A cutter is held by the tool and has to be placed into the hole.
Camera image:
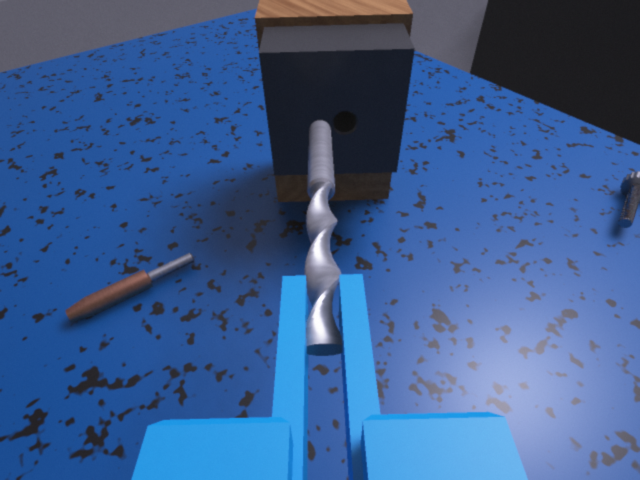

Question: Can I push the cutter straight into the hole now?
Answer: Not yet. Swing the cutter's tail end 9° away from the camera, pivoting on its leading end. Move the cutter 7.8 mm right and 10.0 mm away from the camera. Then push it straight in.
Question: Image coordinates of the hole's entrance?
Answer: (344, 122)
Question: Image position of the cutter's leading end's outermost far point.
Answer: (320, 138)
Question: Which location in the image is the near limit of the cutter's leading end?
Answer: (319, 121)
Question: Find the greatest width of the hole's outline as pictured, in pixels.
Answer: 23 px
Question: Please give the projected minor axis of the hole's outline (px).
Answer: 21 px
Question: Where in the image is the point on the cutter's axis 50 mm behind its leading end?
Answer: (322, 233)
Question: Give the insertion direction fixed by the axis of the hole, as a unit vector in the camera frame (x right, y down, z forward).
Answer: [-0.02, -0.73, 0.69]
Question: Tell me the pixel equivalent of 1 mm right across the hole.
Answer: 3.0
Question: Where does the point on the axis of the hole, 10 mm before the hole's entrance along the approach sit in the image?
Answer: (346, 139)
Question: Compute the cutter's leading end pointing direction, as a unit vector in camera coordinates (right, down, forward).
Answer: [-0.01, -0.61, 0.79]
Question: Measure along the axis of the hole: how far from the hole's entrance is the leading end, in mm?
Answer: 19.7 mm
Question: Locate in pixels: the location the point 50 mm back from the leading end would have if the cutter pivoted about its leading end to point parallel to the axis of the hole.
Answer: (323, 263)
